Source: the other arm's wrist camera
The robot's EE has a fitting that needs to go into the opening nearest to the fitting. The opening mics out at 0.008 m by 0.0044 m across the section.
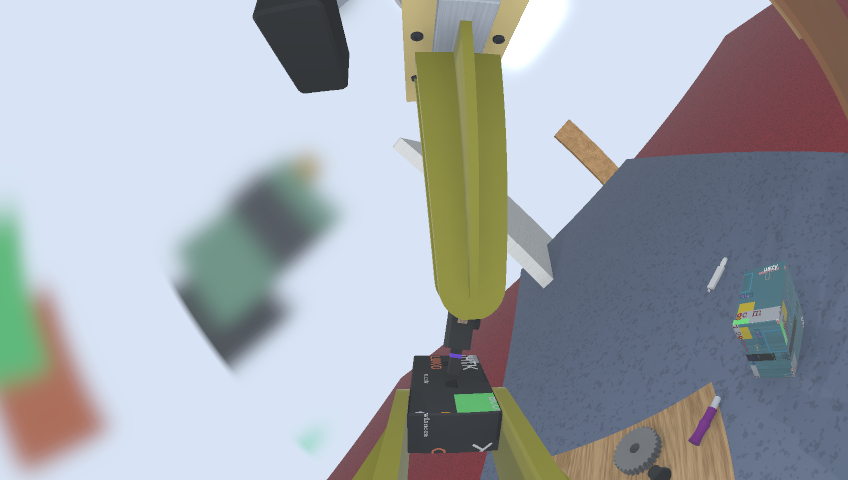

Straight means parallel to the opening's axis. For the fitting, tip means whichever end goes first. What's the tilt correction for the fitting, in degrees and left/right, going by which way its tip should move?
7° right
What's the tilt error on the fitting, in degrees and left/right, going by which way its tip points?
7° left
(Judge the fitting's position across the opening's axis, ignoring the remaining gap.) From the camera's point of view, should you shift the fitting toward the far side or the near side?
The near side
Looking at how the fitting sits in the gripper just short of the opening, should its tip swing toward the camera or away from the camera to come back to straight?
Its tip should swing 18° away from the camera.
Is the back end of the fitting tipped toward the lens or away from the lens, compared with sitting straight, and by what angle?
Away from the lens, 18°
